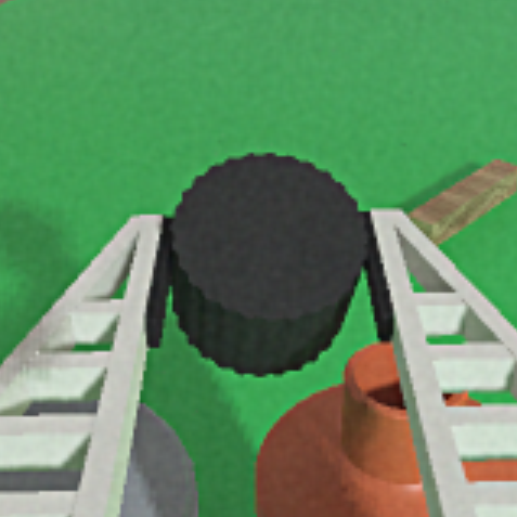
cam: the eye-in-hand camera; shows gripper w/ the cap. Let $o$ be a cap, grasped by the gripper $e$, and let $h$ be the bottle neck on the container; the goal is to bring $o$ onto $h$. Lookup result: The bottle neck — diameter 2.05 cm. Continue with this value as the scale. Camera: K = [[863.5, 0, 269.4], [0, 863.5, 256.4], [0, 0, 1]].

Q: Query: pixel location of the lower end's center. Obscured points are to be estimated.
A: x=259, y=296
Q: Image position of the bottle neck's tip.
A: x=405, y=375
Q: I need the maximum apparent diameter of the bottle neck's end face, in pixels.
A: 121 px
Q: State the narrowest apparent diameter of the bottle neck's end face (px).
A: 76 px
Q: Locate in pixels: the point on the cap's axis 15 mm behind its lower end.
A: x=268, y=244
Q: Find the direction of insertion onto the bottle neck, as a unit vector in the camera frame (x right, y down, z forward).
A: [0.02, 0.85, 0.52]
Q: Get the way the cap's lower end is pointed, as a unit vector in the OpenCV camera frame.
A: [-0.09, 0.51, 0.85]
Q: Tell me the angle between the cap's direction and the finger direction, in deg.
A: 62.6°
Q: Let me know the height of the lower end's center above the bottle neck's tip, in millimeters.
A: 17.0 mm
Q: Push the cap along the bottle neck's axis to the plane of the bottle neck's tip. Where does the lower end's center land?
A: x=262, y=381
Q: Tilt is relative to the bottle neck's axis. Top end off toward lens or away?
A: toward
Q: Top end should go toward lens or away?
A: away
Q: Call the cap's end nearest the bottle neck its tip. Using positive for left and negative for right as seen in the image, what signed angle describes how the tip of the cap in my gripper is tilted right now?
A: 8.4°
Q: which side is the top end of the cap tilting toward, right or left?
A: right
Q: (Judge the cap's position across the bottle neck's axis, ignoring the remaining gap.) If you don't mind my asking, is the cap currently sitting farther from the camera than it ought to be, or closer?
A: closer
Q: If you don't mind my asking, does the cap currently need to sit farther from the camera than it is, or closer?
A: farther
